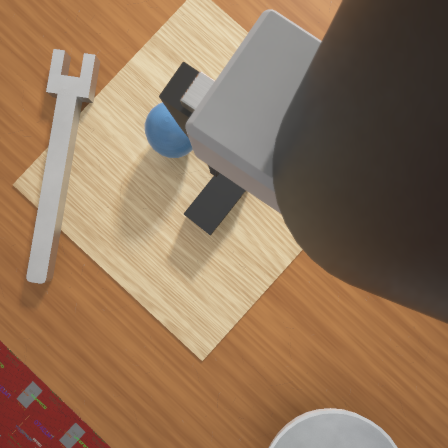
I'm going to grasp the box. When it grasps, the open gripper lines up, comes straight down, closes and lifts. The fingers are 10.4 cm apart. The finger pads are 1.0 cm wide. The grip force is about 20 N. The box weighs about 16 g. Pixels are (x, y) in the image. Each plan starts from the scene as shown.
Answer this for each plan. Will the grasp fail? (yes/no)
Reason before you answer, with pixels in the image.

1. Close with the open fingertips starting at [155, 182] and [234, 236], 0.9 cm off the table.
Way in: clear.
The fingers overlap it by 1.5 cm from their tips.
Width at the pads: 3.8 cm
Once gripped, the pads press on it about 10° from head-on.
Weight: about 16 g
Center of mass: [218, 198], 2.4 cm horizontally from the middle of where it's gripped
The pads can hold that.
Answer: no

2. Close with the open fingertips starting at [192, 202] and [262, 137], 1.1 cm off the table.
Way in: a finger hits the box at [194, 205].
Answer: yes

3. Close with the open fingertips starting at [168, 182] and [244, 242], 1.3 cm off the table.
Way in: clear.
The fingers overlap it by 1.2 cm from their tips.
Width at the pads: 3.4 cm
Once gripped, the pads press on it head-on.
Weight: about 16 g
Center of mass: [218, 198], 2.0 cm horizontally from the middle of where it's gripped
The pads can hold that.
Answer: no

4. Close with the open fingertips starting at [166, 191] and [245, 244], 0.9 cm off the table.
Way in: clear.
The fingers overlap it by 1.6 cm from their tips.
Width at the pads: 3.5 cm
Once gripped, the pads press on it head-on.
Weight: about 16 g
Center of mass: [218, 198], 2.5 cm horizontally from the middle of where it's gripped
The pads can hold that.
Answer: no

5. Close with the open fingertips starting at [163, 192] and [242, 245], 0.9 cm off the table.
Way in: clear.
The fingers overlap it by 1.5 cm from their tips.
Width at the pads: 3.6 cm
Once gripped, the pads press on it head-on.
Weight: about 16 g
Center of mass: [218, 198], 2.8 cm horizontally from the middle of where it's gripped
The pads can hold that.
Answer: no

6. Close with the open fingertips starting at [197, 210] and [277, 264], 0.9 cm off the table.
Way in: a finger hits the box at [192, 213].
Answer: yes
